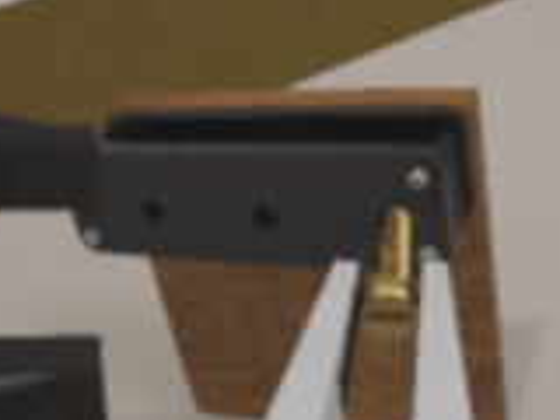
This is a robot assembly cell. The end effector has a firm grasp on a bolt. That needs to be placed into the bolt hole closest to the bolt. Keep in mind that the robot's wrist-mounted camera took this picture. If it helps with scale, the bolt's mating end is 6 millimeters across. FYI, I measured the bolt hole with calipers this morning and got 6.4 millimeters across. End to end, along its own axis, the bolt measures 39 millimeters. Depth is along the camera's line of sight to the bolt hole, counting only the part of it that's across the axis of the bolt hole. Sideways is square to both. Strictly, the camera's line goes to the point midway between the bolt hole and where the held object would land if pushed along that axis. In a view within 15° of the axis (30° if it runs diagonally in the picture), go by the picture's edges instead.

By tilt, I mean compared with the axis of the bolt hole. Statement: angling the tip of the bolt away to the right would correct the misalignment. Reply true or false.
true

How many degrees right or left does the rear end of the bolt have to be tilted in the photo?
9.8° left.

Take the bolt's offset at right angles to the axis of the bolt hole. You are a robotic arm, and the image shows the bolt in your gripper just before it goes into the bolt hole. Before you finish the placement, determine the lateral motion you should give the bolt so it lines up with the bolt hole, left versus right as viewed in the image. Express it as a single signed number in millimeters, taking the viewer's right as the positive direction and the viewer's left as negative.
-1.6 mm

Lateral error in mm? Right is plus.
1.6 mm

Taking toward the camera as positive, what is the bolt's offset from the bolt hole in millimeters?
6.2 mm

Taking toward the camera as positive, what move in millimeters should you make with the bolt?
-6.2 mm

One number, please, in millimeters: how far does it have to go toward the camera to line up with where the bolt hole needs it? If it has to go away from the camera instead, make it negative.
-6.2 mm

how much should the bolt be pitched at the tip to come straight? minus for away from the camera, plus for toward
+9.2°

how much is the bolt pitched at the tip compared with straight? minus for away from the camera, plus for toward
-9.2°
